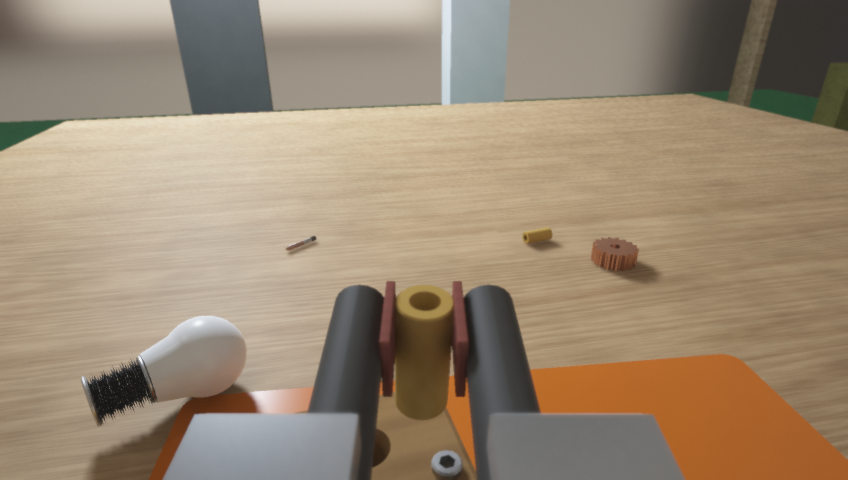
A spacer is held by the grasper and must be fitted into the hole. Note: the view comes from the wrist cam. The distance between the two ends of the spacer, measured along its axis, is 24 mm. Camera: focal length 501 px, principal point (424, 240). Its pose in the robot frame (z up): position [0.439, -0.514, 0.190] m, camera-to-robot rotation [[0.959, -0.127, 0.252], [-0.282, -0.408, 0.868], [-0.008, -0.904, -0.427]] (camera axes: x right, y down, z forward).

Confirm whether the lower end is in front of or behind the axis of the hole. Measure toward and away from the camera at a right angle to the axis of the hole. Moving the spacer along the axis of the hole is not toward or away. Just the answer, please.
behind

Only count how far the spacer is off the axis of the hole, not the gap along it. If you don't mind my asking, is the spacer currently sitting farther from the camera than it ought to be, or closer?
farther

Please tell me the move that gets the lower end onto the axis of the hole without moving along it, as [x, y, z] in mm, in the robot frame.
[-11.9, 0.8, 0.0]

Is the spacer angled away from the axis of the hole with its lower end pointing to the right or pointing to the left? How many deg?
2 degrees left

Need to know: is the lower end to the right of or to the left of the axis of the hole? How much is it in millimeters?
11.9 mm right

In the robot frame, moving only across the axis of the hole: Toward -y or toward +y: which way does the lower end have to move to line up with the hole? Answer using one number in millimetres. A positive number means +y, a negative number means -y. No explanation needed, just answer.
0.8

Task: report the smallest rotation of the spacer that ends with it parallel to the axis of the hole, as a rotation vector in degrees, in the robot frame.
[-5, -1, 0]

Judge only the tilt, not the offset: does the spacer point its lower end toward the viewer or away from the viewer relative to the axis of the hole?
away

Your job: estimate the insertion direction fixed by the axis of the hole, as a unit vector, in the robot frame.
[0.00, 0.00, -1.00]
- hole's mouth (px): (364, 447)
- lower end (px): (421, 398)
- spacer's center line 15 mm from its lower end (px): (423, 340)
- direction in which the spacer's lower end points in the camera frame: [-0.03, 0.87, 0.50]
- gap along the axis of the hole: 10.2 mm
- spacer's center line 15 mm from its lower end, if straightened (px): (420, 336)
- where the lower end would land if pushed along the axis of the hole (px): (421, 436)
